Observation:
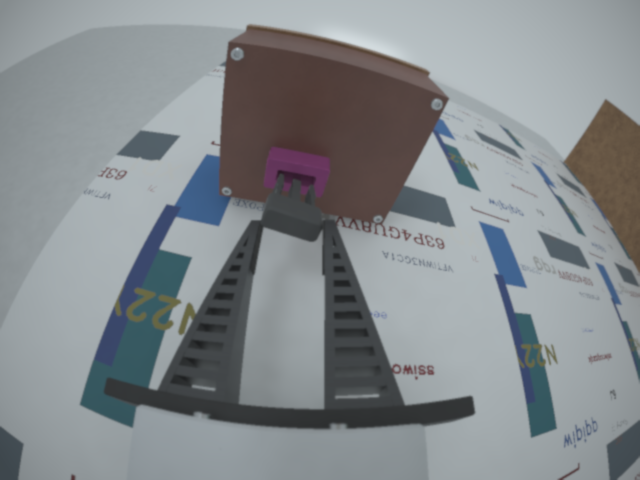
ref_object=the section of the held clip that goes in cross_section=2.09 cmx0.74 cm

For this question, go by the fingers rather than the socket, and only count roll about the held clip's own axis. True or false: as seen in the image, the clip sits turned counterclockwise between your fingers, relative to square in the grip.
False
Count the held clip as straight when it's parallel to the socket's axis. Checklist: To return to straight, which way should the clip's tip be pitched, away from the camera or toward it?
The tip should be pitched 15° toward the camera.
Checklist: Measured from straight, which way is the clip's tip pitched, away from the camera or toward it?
The tip is pitched 15° away from the camera.
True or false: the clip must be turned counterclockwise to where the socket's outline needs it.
True
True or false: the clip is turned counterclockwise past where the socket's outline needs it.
False
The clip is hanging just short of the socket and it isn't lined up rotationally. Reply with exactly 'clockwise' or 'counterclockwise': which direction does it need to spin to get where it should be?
counterclockwise
